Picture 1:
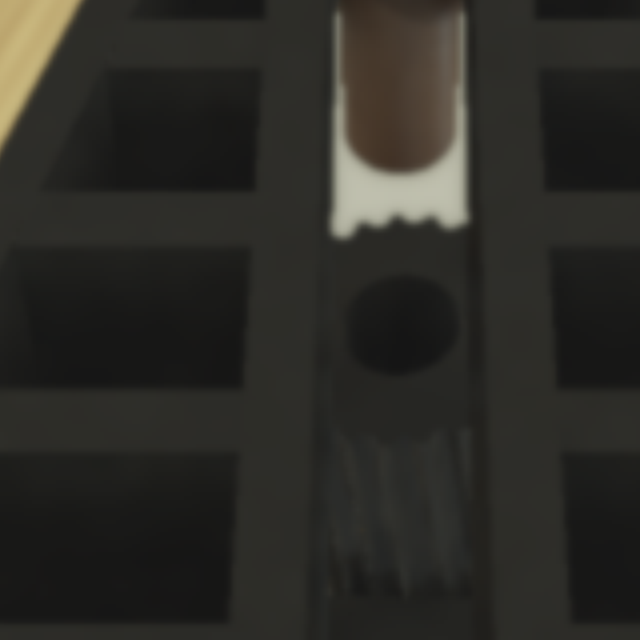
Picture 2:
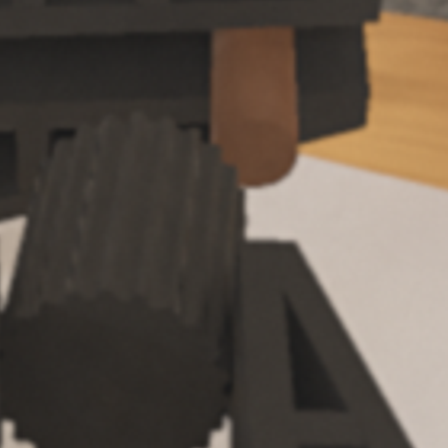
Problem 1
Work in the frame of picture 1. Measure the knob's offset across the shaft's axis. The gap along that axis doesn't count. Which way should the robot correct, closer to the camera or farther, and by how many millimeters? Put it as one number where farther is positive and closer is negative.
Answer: +8.6 mm
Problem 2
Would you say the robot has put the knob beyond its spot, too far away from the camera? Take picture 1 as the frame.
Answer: No
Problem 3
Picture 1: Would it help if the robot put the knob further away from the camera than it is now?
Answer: Yes
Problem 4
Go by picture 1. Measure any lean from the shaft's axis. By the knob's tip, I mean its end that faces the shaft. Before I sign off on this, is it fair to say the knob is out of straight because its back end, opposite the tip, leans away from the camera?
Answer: No
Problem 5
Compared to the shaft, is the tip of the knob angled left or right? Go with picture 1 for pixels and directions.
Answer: Left.
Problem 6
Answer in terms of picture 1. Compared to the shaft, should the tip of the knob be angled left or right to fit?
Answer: Right.
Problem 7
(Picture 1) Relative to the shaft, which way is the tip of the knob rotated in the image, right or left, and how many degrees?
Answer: Left, 6.0 degrees
